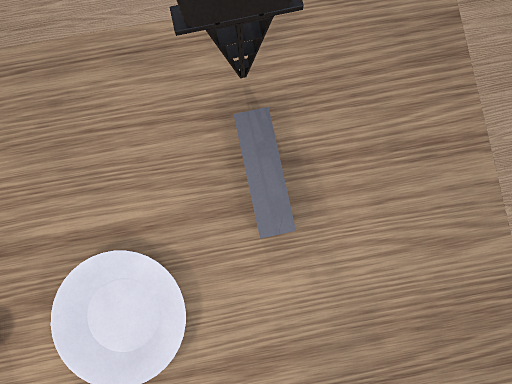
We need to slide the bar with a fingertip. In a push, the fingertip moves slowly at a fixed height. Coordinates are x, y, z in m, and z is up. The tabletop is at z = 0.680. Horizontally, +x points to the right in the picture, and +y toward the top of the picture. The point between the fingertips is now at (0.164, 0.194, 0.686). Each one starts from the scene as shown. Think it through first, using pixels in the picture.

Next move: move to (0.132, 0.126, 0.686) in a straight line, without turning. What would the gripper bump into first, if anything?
Path of the gripper's tip: (242, 75) to (214, 134)
Height above the table: 0.006 m to 0.006 m
Nothing is in the way.
Answer: Nothing

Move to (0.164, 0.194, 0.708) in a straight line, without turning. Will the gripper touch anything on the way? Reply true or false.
Path of the gripper's tip: (242, 75) to (241, 66)
Height above the table: 0.006 m to 0.028 m
Nothing is in the way.
Answer: false

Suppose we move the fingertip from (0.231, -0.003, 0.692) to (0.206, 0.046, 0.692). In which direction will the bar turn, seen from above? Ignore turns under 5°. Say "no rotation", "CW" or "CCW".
Center of mass: (264, 172)
Path: (304, 250) to (280, 205)
The line of the push goes through the center of mass.
That leaves almost no lever to turn it.
Answer: no rotation

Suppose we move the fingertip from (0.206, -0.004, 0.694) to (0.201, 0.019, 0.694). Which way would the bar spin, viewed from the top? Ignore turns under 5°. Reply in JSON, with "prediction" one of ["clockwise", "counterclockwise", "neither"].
Center of mass: (264, 172)
Path: (280, 251) to (276, 230)
Looking along the push, its line passes 0.001 m left of the center of mass.
That leaves almost no lever to turn it.
Answer: {"prediction": "neither"}

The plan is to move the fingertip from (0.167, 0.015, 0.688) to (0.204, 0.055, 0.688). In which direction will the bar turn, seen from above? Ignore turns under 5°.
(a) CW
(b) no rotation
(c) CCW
Center of mass: (264, 172)
Path: (245, 233) to (277, 197)
Looking along the push, its line passes 0.030 m right of the center of mass.
Pushing on the right turns it counterclockwise.
Answer: c

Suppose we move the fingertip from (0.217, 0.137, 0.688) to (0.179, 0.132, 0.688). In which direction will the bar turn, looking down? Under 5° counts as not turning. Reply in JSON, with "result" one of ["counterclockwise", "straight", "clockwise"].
Center of mass: (264, 172)
Path: (290, 124) to (255, 128)
Looking along the push, its line passes 0.051 m right of the center of mass.
Pushing on the right turns it counterclockwise.
Answer: {"result": "counterclockwise"}
